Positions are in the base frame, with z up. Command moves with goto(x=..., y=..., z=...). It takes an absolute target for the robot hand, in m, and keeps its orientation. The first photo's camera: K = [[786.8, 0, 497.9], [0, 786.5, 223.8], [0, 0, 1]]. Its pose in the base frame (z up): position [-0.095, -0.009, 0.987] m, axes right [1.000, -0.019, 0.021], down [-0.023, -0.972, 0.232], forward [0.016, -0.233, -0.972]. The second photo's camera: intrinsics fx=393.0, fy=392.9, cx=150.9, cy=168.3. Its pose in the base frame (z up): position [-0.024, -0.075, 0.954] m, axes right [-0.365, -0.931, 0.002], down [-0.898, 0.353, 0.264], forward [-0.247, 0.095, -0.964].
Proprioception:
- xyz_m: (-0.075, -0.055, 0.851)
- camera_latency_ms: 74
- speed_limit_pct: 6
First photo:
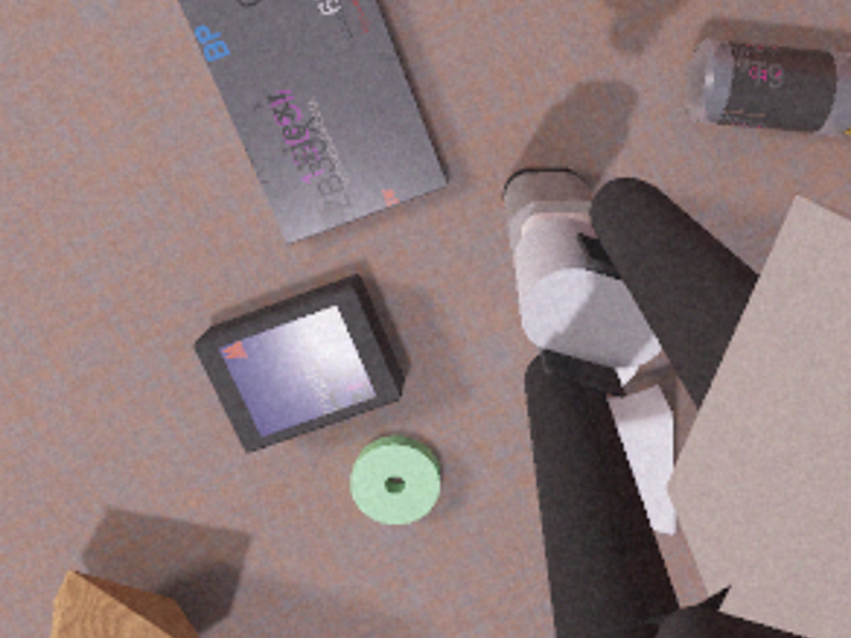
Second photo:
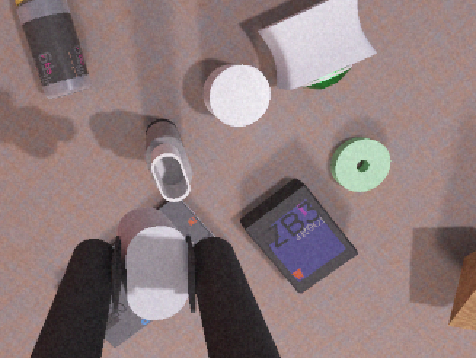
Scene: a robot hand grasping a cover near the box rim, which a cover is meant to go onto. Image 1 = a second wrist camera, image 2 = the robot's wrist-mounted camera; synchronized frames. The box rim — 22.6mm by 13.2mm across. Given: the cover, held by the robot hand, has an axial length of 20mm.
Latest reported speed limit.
6%
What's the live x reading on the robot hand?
-0.075 m
